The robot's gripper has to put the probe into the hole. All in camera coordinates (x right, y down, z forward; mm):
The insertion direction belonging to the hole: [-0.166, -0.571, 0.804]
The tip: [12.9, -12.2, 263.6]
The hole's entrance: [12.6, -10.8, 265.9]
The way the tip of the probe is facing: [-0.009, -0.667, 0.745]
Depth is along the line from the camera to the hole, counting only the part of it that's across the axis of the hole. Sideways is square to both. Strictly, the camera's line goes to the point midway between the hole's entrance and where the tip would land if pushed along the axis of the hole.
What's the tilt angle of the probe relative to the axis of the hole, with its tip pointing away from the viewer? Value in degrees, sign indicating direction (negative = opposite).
-3.2
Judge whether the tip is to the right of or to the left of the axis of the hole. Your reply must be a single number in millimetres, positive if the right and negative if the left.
1
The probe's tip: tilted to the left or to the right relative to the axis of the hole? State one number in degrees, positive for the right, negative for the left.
10.6
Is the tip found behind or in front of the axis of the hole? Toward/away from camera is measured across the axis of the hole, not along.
in front
